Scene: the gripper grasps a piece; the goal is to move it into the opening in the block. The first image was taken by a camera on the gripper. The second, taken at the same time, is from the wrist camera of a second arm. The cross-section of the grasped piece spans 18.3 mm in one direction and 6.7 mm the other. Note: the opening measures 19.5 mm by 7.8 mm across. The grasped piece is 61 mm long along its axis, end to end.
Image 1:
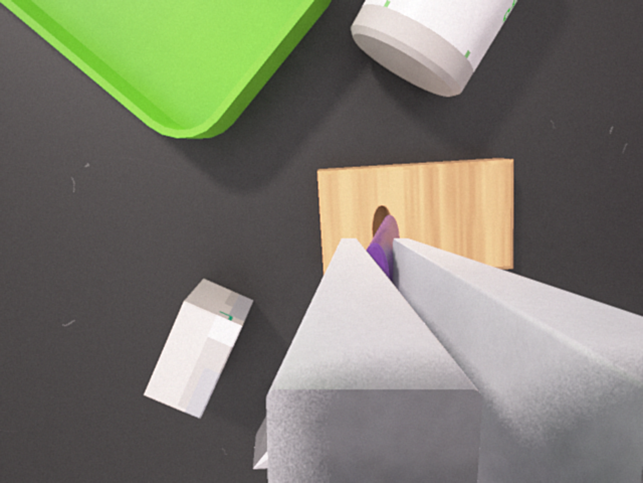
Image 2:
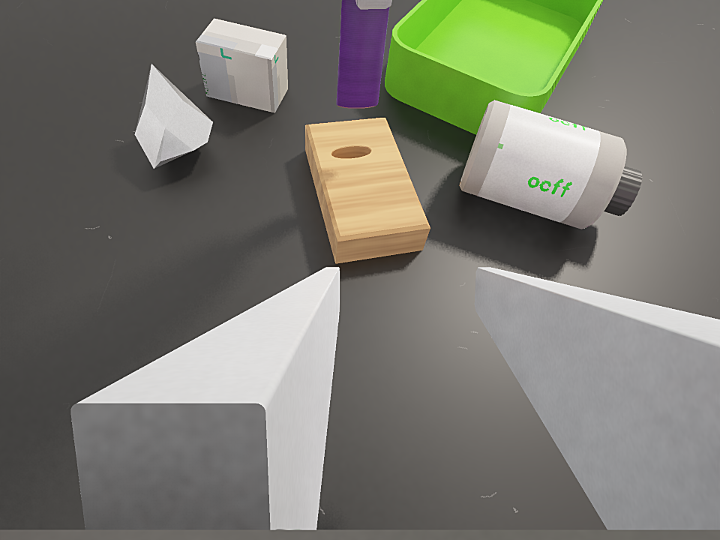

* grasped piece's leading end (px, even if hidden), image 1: (389, 242)
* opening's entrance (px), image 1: (382, 231)
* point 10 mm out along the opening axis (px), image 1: (386, 235)
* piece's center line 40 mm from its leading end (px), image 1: (380, 266)
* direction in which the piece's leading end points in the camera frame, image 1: [0.18, -0.15, 0.97]
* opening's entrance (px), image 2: (351, 151)
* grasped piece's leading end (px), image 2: (357, 105)
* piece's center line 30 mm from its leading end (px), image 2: (363, 32)
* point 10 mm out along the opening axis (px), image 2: (353, 135)
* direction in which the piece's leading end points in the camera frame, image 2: [-0.09, 0.69, 0.72]
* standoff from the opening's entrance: 26 mm
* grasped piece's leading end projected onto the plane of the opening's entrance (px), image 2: (352, 150)
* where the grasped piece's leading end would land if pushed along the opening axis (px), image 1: (381, 229)
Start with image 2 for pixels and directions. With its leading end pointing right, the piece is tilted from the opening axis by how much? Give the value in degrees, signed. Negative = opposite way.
1
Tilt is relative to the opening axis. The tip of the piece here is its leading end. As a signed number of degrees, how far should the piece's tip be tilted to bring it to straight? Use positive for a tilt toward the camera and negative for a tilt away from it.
-10°
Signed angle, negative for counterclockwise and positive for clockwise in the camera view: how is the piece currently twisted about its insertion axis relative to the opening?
3°
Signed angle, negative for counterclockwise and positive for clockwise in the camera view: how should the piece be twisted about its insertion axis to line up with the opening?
-3°
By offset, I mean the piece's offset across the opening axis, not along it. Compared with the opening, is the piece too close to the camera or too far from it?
Too far
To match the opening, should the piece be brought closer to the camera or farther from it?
Closer
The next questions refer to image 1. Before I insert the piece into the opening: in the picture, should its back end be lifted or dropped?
Dropped
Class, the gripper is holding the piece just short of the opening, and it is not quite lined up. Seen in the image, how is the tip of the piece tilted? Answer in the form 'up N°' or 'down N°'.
down 2°
